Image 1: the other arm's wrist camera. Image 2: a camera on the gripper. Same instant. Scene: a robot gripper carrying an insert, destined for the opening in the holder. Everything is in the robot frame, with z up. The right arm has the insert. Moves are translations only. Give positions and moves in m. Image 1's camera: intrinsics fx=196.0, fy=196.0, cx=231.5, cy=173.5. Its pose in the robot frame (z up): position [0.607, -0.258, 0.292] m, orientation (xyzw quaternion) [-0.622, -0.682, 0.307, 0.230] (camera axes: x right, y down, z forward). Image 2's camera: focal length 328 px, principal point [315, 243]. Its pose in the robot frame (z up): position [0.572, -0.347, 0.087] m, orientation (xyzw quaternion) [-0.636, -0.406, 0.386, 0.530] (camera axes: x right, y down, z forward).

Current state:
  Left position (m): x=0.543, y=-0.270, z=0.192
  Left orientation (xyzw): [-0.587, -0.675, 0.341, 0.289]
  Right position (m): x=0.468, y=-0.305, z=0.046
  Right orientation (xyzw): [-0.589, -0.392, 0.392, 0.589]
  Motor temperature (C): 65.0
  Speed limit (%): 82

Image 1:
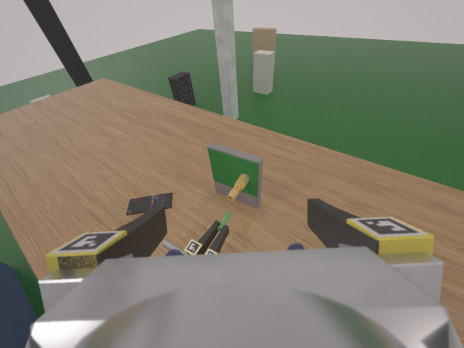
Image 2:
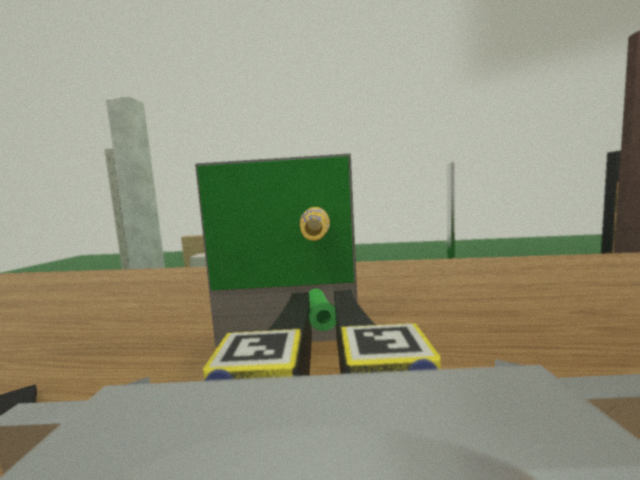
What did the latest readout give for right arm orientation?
[-0.589, -0.392, 0.392, 0.589]

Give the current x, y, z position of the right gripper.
x=0.468, y=-0.305, z=0.046

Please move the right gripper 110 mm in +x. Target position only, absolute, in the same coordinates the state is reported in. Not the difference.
x=0.578, y=-0.305, z=0.046
